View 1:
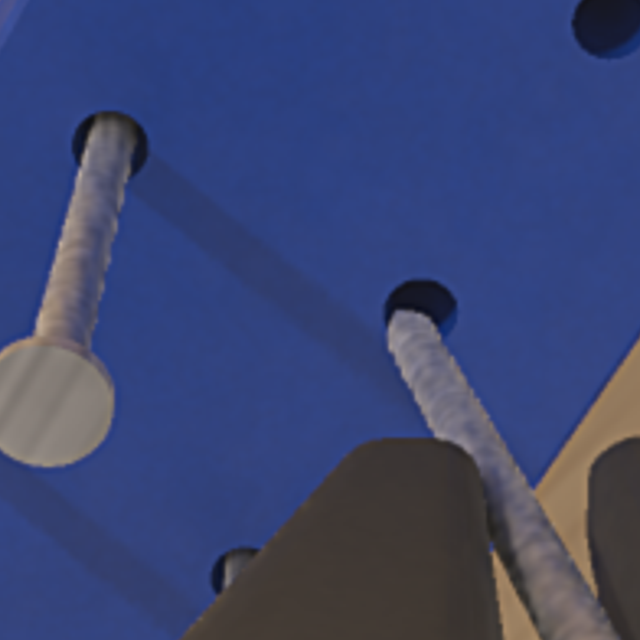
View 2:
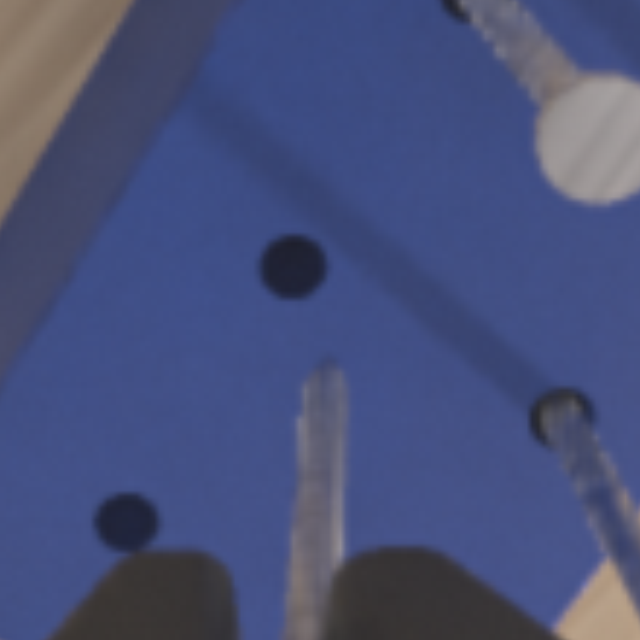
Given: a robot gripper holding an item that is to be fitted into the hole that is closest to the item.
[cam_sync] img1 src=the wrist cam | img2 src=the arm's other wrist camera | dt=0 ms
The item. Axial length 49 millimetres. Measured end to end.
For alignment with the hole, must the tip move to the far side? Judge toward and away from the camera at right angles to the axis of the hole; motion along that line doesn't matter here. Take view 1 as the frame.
yes
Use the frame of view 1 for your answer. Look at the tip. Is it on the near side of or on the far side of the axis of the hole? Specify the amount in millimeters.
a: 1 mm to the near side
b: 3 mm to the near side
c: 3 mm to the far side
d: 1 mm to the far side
b
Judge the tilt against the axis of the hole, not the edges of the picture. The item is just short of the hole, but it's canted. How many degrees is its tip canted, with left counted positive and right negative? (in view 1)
+9°
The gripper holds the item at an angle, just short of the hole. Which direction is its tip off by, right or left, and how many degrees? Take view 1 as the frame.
Left, 9 degrees
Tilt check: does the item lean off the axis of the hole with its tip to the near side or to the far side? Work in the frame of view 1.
far side
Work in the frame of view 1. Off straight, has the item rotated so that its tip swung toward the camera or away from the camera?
Away from the camera
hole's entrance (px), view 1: (420, 312)
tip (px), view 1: (398, 313)
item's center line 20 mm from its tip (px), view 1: (471, 444)
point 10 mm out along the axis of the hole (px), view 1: (428, 390)
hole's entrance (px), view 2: (293, 267)
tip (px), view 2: (328, 356)
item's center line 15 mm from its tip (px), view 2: (319, 493)
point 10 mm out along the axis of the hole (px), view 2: (309, 326)
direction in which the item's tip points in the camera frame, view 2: [0.13, -0.44, 0.89]
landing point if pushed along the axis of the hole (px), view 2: (316, 314)
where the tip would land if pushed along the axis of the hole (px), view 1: (394, 263)
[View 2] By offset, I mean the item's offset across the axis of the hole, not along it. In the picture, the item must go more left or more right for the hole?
More left
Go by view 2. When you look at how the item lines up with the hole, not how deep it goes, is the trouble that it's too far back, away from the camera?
Yes
